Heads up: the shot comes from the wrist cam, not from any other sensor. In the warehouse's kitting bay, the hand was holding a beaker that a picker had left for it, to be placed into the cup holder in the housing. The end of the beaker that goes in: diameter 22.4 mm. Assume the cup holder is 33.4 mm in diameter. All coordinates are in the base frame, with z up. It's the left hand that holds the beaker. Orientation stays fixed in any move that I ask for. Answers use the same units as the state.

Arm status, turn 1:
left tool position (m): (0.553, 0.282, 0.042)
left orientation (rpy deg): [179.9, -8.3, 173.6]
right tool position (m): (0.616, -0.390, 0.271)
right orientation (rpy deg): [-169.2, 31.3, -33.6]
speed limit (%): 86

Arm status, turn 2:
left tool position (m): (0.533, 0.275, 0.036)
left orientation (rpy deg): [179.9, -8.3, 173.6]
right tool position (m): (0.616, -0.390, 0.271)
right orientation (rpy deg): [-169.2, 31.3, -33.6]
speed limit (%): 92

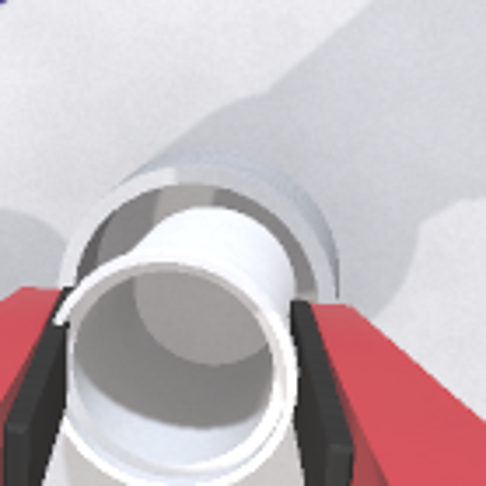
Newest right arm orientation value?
[-169.2, 31.3, -33.6]
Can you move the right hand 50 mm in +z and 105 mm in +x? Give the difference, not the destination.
(0.105, 0.000, 0.050)
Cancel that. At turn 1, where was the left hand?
(0.553, 0.282, 0.042)
